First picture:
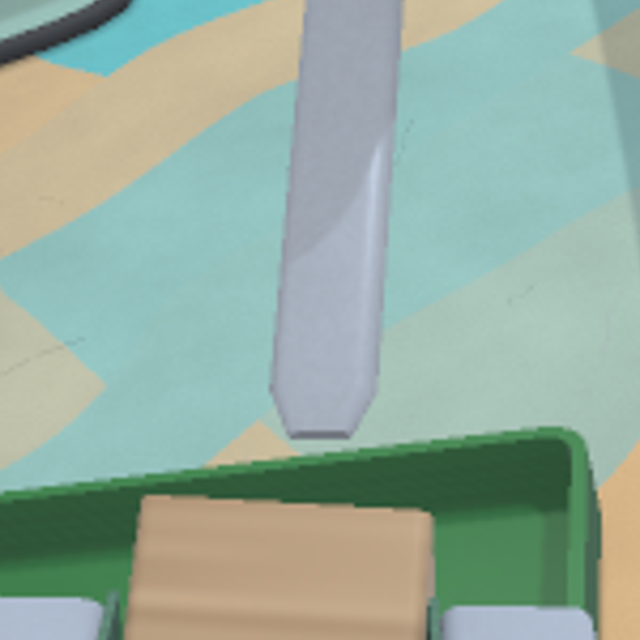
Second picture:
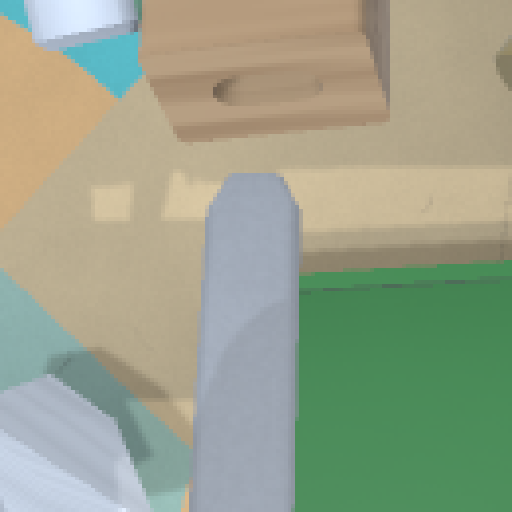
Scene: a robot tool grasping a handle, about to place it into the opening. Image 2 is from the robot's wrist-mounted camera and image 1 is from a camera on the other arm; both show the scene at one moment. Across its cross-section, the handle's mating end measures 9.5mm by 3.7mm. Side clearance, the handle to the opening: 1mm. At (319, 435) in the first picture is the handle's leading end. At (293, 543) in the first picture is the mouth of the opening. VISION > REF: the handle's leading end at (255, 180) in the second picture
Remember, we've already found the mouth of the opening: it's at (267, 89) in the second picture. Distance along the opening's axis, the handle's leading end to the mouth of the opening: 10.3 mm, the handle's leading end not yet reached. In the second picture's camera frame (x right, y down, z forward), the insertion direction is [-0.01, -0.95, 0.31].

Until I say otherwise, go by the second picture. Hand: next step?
Tilt the handle's back end 6 deg farther from the camera, pivoting on its leading end. Roll it 12 deg counterclockwise, as seen from its back end. Shift the handle 0.9 mm right and 1.1 mm closer to the camera. Then push it straight in.
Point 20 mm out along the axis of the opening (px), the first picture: (316, 328)
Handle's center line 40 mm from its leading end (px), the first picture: (352, 27)
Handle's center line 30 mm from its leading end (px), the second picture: (244, 444)
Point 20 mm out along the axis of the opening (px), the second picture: (262, 260)
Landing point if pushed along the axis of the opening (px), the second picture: (258, 95)
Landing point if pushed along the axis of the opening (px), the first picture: (308, 548)
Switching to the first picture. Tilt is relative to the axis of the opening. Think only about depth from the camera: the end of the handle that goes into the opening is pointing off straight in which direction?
Away from the camera
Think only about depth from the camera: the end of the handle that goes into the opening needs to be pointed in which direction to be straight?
Toward the camera
